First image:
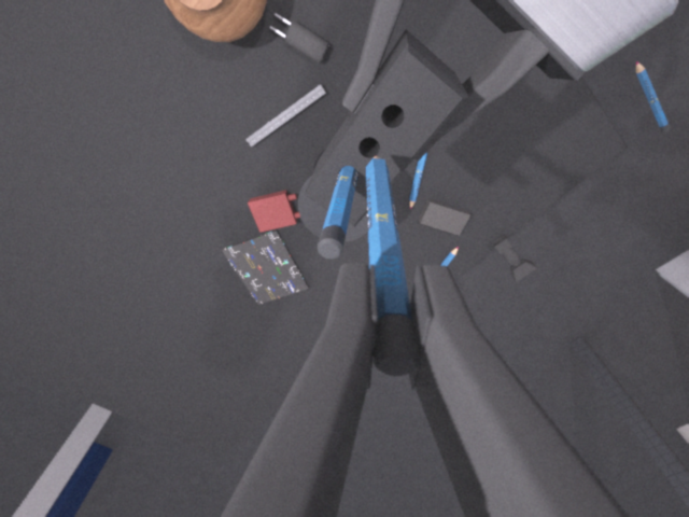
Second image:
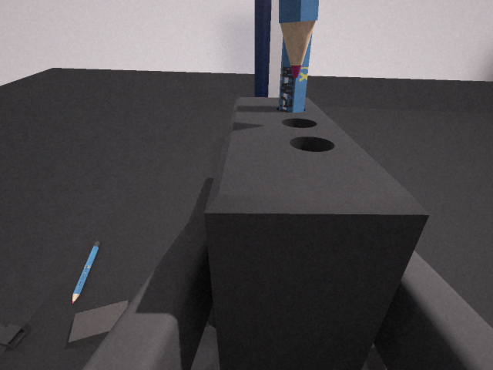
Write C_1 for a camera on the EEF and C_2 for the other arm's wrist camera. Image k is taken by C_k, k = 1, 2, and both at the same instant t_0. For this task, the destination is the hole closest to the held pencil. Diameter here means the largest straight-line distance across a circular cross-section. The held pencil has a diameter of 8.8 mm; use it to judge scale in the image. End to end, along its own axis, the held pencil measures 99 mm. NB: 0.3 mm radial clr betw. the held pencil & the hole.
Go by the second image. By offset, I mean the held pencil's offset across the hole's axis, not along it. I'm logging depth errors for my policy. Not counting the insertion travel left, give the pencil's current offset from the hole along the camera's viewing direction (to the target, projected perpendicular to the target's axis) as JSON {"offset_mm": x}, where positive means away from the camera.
{"offset_mm": -3}
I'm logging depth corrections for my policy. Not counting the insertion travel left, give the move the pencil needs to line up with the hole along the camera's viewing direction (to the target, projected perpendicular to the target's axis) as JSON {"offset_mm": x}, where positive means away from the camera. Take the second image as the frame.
{"offset_mm": 3}
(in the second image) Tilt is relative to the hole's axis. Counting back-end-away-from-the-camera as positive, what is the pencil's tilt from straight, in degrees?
-4 degrees
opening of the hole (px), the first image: [369, 147]
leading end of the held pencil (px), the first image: [376, 156]
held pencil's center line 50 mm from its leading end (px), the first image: [382, 223]
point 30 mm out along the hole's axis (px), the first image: [364, 178]
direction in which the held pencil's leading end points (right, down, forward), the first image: [0.02, -0.63, 0.78]
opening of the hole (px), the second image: [299, 122]
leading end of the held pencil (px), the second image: [295, 77]
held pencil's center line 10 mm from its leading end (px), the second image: [297, 28]
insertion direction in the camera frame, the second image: [-0.01, 0.87, 0.49]
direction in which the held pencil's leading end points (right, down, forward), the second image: [0.06, 0.84, 0.54]
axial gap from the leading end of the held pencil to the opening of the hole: 12 mm
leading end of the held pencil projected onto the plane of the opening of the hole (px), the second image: [291, 125]
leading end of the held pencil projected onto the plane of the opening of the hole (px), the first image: [377, 146]
